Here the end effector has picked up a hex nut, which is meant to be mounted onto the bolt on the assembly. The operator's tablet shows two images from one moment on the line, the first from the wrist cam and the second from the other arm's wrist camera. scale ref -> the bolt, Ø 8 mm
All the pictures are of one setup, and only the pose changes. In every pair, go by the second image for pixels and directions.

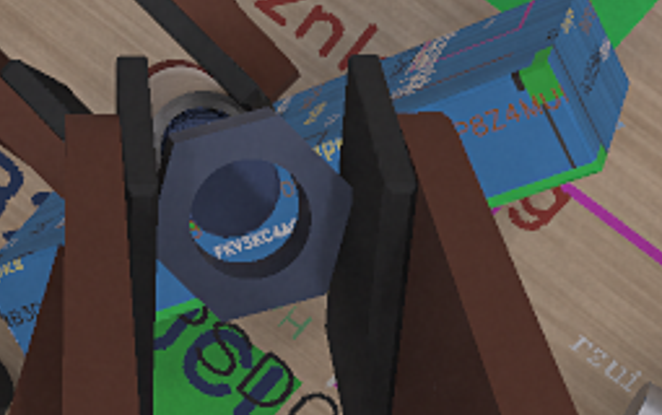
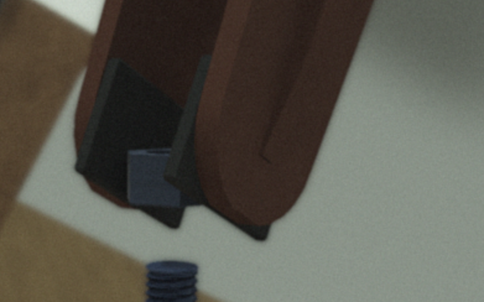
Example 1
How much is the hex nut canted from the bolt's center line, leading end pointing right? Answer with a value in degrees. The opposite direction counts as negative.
0

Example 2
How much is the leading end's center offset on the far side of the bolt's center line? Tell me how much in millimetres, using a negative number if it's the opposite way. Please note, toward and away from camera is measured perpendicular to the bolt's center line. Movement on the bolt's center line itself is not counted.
0.0

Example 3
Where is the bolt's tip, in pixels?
(172, 264)

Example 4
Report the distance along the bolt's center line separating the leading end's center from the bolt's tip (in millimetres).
9.0

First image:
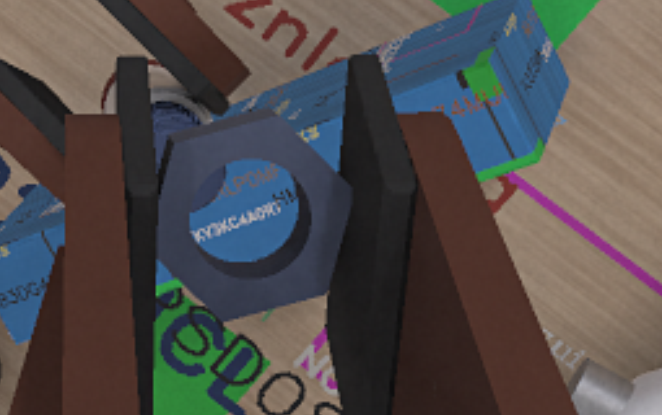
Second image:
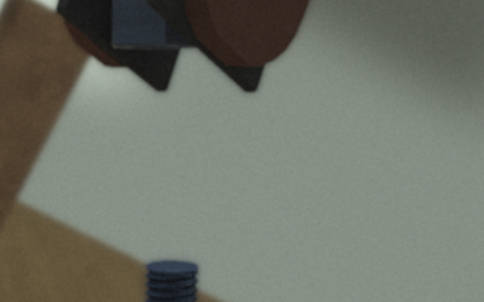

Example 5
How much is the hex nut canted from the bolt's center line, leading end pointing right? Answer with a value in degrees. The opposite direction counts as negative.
0

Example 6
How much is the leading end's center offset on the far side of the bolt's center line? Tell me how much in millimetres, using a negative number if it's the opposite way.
0.6

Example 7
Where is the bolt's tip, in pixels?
(172, 264)

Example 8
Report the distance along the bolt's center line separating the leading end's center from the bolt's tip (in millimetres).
29.6
